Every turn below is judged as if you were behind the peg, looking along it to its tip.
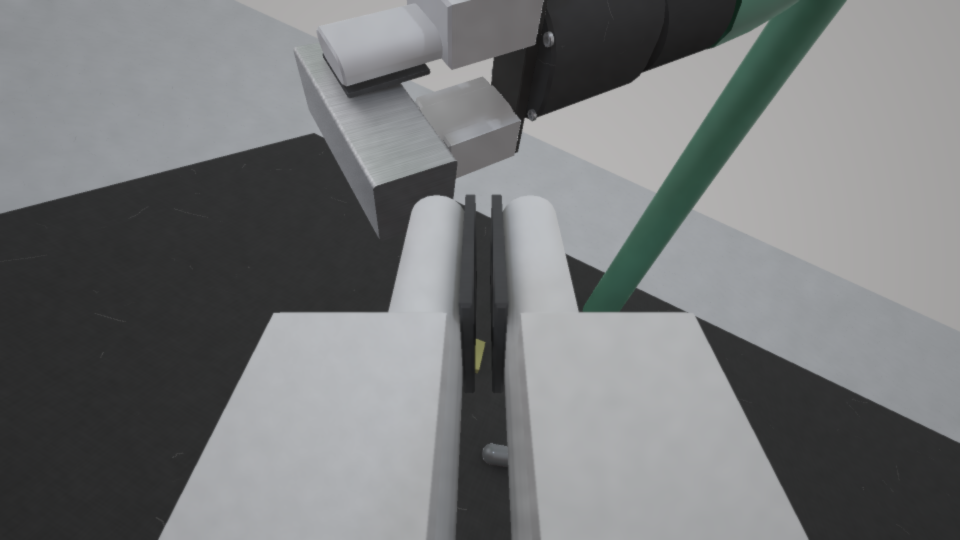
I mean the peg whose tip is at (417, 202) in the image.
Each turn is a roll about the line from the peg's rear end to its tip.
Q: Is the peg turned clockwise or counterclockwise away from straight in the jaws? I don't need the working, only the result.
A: Counterclockwise
